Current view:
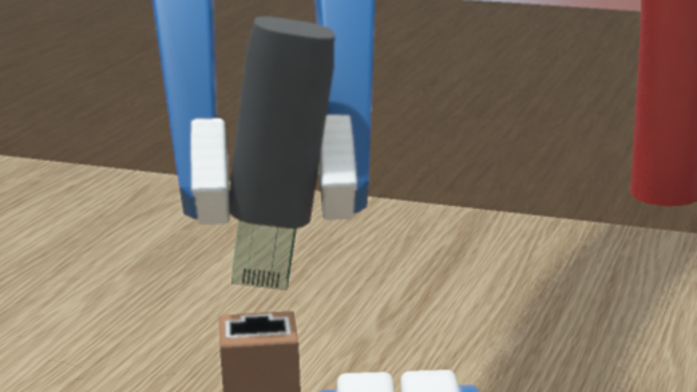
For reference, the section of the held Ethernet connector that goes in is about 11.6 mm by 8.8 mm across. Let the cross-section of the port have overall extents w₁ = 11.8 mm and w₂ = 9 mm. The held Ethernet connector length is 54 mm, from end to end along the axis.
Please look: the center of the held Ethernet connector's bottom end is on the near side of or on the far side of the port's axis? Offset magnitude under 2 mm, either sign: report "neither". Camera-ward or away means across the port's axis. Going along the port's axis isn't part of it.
Far side

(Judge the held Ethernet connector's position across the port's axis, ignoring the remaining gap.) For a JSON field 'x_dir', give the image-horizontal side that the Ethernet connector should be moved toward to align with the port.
left

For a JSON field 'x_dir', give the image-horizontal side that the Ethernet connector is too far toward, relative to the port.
right

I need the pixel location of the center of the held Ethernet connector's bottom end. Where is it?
(259, 281)

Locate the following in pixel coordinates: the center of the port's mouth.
(257, 327)

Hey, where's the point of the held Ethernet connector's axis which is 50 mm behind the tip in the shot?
(292, 46)

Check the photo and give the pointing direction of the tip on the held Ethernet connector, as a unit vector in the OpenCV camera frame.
[-0.18, 0.89, 0.42]

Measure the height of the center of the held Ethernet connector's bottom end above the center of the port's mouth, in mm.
9 mm

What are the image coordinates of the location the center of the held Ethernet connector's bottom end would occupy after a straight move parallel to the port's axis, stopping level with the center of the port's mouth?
(261, 320)
